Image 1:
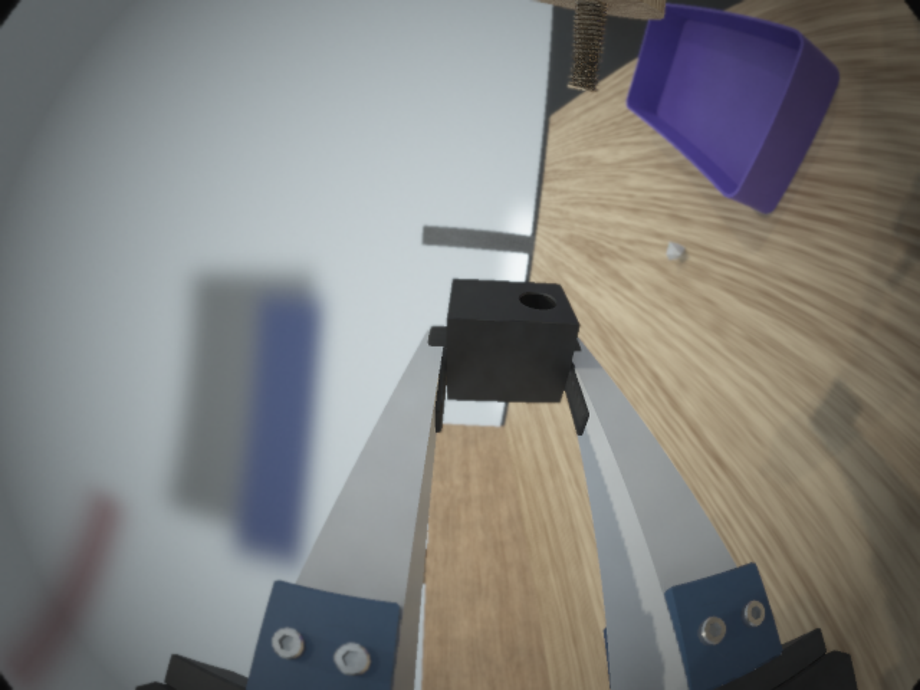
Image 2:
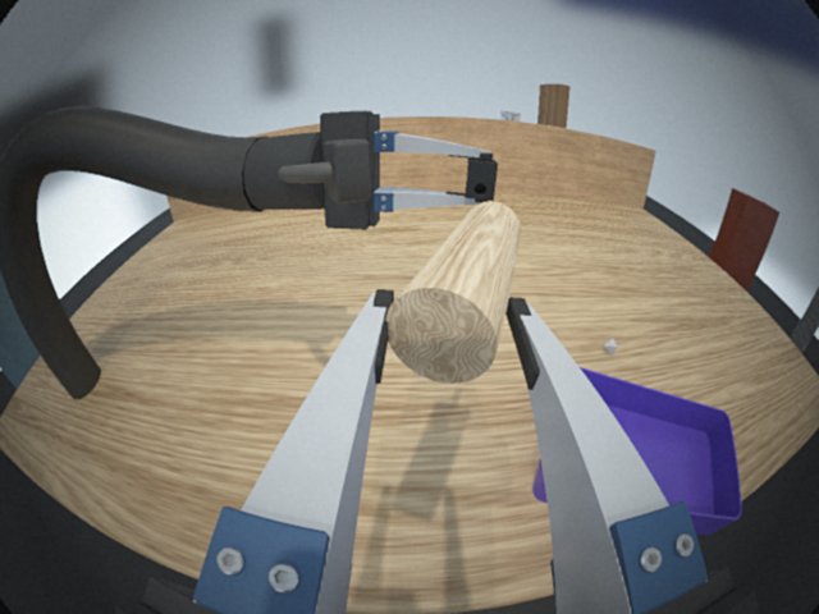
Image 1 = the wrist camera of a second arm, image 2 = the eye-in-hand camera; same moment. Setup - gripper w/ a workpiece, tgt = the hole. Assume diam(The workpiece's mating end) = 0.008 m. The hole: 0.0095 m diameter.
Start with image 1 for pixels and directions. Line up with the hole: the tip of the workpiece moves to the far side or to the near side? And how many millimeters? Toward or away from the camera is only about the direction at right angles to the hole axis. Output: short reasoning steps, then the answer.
Image 1: tip at (583, 89), hole at (538, 300)
Image 2: tip at (496, 219), hole at (480, 189)
Let g be the gap along the axis, d the offset away from image 1's camera, and s the offset to the right in image 1
s ≈ 5.4 mm
In image 1 it looks 54.3 mm out along the axis: 0.9 g + 0.44 d - 0.01 s = 54.3
In image 2 it looks 5.1 mm across the axis (right is positive): 0.81 d - 0.59 s = 5.1
Solving: g = 55.4 mm, d = 10.2 mm
=> near side, 10.2 mm
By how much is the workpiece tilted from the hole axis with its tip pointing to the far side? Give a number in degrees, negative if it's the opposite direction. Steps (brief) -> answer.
Tip at (583, 89)
20 mm back along its center line: (590, 15)
If it were straight, that would be at (586, 18)
The difference has a component of 5.4 px to the near side
At about 1.26 px/mm, that's 5.4 / 1.26 = 4.3 mm
Its back end leans asin(4.3 / 20) = 12° that way, so its tip points to the far side
=> 12
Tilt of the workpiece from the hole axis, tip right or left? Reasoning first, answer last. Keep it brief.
Tip at (583, 89)
20 mm back along its center line: (590, 15)
If it were straight, that would be at (586, 18)
The difference has a component of 3.8 px right
At about 4.22 px/mm, that's 3.8 / 4.22 = 0.9 mm
Its back end leans asin(0.9 / 20) = 3° that way, so its tip points left
=> left
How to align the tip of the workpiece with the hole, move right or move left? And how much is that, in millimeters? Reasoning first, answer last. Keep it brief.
Tip at (583, 89), hole at (538, 300)
Gap along the axis ≈ 55.5 mm
Pushed straight in, it lands at (559, 287)
Its miss has a component of 19.5 px right
Scale that way ≈ 3.6 px/mm
Offset = 19.5 / 3.6 = 5.4 mm
=> left, 5.4 mm
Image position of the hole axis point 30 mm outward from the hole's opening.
(551, 186)
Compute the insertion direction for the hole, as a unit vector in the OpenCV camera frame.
[-0.02, 0.81, 0.58]
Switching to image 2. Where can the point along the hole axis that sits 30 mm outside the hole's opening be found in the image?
(482, 197)
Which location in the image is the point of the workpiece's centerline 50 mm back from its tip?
(485, 244)
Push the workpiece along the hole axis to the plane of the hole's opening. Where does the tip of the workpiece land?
(489, 199)
